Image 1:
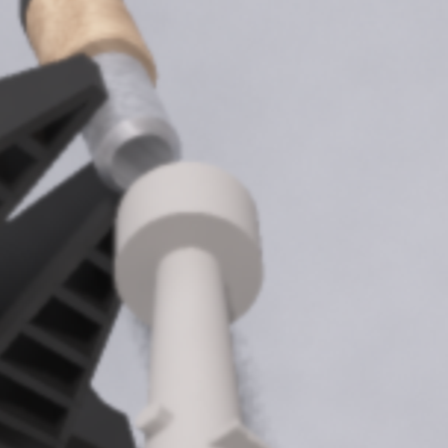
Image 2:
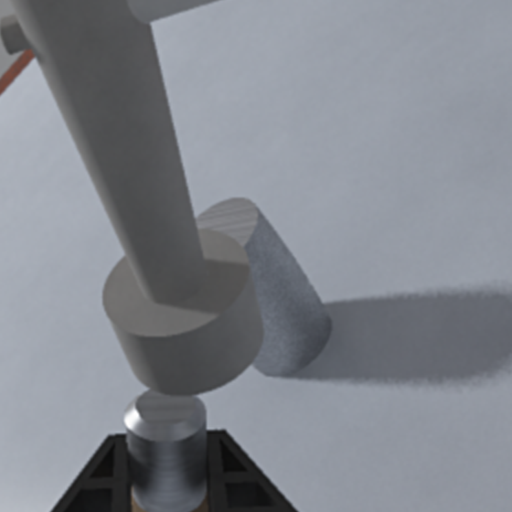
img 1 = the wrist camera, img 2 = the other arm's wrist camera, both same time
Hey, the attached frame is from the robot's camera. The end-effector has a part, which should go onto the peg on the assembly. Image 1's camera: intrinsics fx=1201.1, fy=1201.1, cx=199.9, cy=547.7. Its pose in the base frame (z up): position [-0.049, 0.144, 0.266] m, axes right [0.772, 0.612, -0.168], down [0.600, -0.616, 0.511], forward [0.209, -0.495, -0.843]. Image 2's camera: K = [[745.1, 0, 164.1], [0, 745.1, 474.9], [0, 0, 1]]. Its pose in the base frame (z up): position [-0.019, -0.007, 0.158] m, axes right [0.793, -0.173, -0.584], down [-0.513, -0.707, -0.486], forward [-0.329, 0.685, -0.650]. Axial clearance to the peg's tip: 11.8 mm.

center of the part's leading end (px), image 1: (187, 224)
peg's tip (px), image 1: (142, 163)
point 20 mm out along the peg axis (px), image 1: (179, 243)
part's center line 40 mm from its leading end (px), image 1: (193, 404)
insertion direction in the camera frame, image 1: [-0.29, -0.76, 0.58]
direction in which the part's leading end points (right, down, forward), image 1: [-0.03, -0.75, 0.66]
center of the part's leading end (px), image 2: (195, 343)
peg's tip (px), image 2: (165, 405)
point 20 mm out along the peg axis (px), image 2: (160, 300)
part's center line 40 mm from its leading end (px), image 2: (111, 93)
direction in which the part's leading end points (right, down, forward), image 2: [0.26, 0.54, 0.80]
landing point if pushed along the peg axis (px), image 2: (196, 402)
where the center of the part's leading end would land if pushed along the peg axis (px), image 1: (165, 178)

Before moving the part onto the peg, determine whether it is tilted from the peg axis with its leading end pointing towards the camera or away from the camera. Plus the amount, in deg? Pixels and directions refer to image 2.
away, 9°

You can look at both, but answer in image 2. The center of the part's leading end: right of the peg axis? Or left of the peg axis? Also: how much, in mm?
right, 5 mm

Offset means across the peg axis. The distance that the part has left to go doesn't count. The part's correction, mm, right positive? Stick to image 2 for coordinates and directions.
-5 mm

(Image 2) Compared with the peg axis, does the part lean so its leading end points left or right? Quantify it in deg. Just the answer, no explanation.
right, 13°

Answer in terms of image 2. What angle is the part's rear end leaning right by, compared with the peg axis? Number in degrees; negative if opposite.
-13
